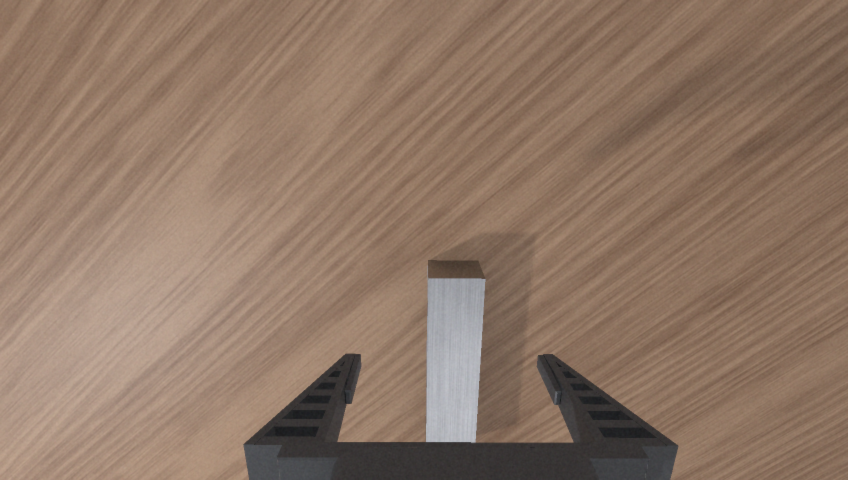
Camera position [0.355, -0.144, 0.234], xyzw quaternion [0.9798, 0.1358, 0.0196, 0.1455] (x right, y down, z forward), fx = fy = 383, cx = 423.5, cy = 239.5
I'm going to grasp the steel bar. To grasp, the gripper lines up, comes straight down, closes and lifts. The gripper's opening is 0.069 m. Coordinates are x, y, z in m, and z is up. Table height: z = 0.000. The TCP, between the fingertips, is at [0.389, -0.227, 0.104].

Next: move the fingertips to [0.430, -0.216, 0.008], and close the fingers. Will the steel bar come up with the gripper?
No.
